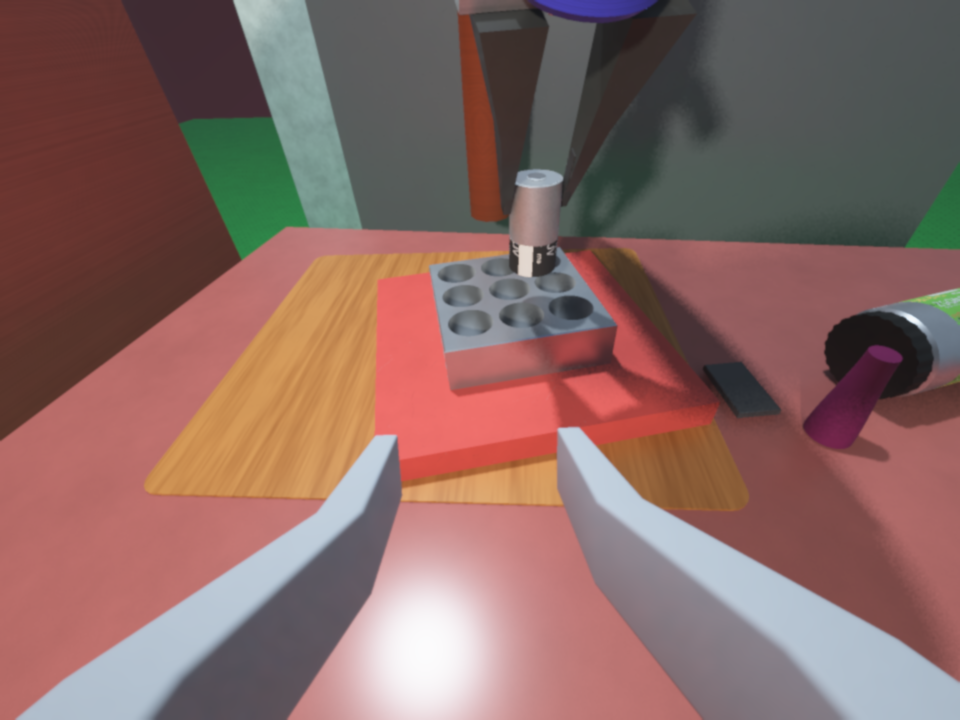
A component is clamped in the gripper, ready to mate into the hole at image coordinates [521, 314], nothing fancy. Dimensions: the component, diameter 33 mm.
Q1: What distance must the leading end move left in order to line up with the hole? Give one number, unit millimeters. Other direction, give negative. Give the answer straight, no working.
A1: 7

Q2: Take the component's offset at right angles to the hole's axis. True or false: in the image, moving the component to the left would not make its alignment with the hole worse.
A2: True

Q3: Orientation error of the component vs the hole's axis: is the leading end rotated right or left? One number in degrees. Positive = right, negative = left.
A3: -1

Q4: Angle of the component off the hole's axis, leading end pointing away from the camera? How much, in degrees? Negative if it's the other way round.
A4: 1

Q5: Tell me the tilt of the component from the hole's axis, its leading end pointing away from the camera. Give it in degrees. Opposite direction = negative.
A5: 1

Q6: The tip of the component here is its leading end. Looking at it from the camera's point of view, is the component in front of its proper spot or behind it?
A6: behind
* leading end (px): (532, 265)
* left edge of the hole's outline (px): (498, 314)
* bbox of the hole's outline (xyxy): [498, 302, 543, 328]
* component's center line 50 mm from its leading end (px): (535, 195)
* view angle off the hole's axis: 56°
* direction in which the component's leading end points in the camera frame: [0.04, 0.75, 0.66]
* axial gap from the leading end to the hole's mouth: 32 mm
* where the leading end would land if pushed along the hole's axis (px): (531, 303)
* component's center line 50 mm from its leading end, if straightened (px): (533, 195)
